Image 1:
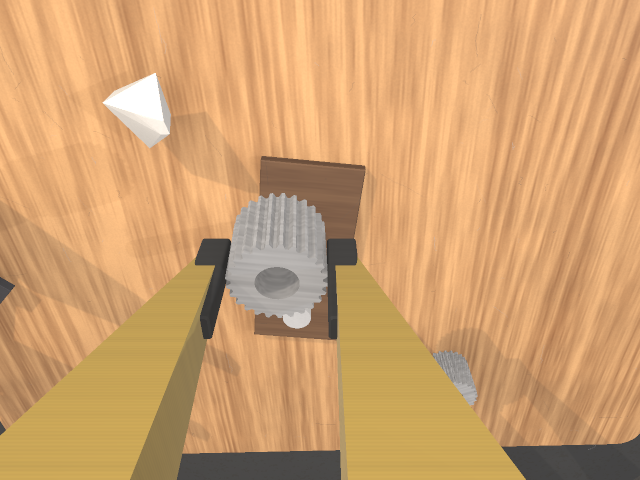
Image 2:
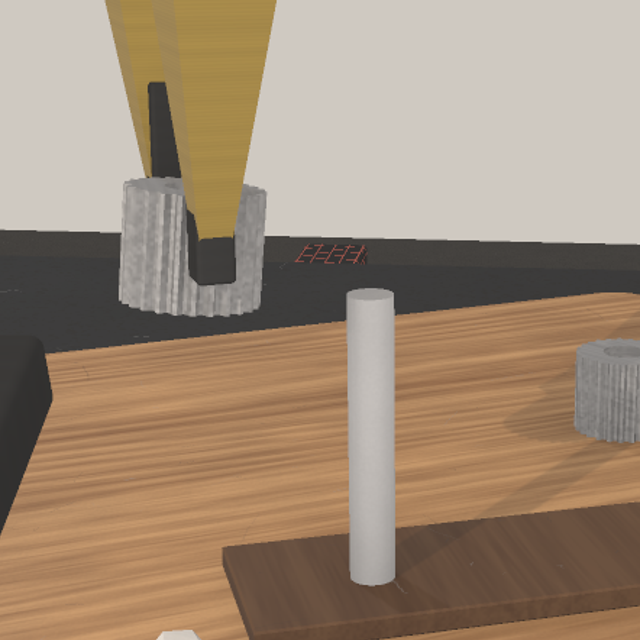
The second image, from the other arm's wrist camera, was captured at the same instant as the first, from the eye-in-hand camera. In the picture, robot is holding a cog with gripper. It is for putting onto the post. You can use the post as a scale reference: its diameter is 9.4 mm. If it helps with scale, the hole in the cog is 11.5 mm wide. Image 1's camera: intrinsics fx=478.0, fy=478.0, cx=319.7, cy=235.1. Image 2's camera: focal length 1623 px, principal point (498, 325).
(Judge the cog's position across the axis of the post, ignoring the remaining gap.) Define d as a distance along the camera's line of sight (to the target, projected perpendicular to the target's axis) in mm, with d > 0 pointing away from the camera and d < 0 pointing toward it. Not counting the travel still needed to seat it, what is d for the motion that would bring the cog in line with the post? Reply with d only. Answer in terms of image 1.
36.4
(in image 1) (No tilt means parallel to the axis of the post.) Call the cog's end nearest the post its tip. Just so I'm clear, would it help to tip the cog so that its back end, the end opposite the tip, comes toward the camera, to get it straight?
Yes
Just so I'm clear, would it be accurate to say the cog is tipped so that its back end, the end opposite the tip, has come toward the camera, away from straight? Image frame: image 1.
No
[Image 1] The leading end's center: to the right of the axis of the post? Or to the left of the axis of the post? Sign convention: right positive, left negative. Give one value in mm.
-7.5
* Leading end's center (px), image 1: (279, 230)
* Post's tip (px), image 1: (296, 318)
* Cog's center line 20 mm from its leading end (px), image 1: (277, 279)
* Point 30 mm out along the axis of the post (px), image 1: (292, 391)
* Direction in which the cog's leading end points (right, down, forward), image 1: [-0.03, -0.63, 0.78]
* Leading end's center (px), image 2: (189, 301)
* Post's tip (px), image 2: (370, 294)
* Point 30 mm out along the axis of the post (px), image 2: (369, 144)
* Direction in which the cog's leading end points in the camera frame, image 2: [-0.09, 0.97, 0.20]
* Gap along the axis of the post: 2.8 mm
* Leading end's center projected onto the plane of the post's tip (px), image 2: (190, 316)
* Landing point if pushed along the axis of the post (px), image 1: (280, 225)
